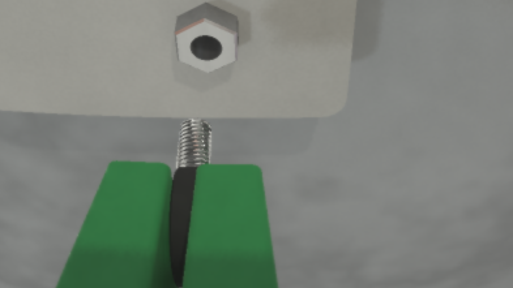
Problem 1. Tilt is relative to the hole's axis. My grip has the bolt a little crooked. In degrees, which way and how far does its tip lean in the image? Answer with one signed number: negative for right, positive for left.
2°

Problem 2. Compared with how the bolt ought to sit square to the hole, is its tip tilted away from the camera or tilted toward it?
Toward it

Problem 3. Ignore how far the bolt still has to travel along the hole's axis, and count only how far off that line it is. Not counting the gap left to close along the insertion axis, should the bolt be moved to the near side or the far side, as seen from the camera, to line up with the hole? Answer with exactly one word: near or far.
near
